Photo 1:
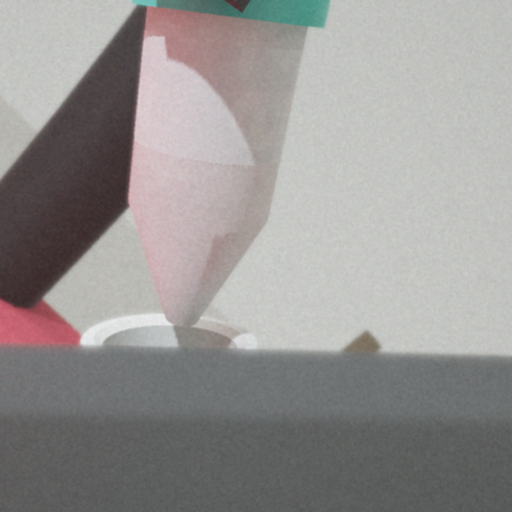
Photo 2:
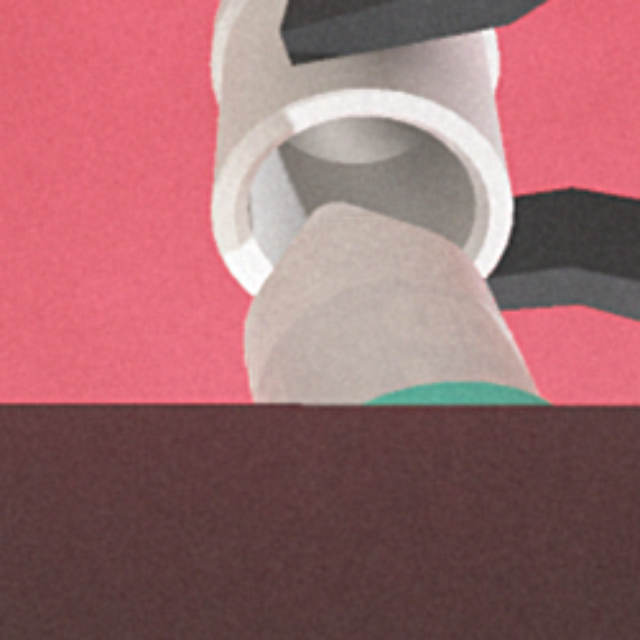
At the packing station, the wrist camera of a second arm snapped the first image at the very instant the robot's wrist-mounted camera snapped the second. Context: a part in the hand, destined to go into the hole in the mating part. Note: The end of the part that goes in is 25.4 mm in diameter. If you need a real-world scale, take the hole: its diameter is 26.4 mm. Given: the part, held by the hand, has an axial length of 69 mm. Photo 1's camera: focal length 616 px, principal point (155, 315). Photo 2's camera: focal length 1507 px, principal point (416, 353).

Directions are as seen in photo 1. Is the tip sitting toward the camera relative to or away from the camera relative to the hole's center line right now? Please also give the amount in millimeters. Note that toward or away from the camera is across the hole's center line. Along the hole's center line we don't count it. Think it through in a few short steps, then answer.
Photo 1: tip at (181, 319), hole at (169, 337)
Photo 2: tip at (334, 227), hole at (362, 220)
Let g be the gap along the axis, d the offset away from photo 1's camera, and s the offset to the right in photo 1
s ≈ 2.2 mm
In photo 1 it looks 3.8 mm out along the axis: 0.95 g + 0.32 d = 3.8
In photo 2 it looks -3.2 mm across the axis (right is positive): -0.97 d - 0.23 s = -3.2
Solving: g = 3.1 mm, d = 2.8 mm
Answer: away, 2.8 mm
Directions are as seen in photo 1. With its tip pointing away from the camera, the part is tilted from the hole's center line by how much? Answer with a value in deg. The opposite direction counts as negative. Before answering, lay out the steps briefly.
If it were straight, the part would be seen about 73° from end-on
It's seen about 63° from end-on
Its rear end leans 73 - 63 = 10° toward the camera, so its tip points away from the camera
Answer: 10
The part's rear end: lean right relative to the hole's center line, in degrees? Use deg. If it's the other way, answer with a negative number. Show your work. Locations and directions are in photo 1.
Tip at (181, 319)
50 mm back along its center line: (223, 43)
If it were straight, that would be at (189, 43)
The difference has a component of 31.9 px right
At about 5.99 px/mm, that's 31.9 / 5.99 = 5.3 mm
Its rear end leans asin(5.3 / 50) = 6° that way, so its tip points left
Answer: 6
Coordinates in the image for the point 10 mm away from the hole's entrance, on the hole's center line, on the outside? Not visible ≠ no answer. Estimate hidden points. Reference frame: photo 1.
(170, 287)
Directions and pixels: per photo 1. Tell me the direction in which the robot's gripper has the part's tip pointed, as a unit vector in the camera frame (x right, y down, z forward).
[-0.12, 0.89, 0.45]
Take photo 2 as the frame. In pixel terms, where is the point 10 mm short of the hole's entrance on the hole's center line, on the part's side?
(365, 275)
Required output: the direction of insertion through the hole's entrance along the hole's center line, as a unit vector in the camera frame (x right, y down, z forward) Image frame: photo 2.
[-0.06, -0.67, 0.74]
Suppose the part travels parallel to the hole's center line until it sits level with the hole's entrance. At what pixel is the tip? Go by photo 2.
(334, 211)
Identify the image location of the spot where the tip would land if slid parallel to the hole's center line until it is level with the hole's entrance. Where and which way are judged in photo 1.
(181, 333)
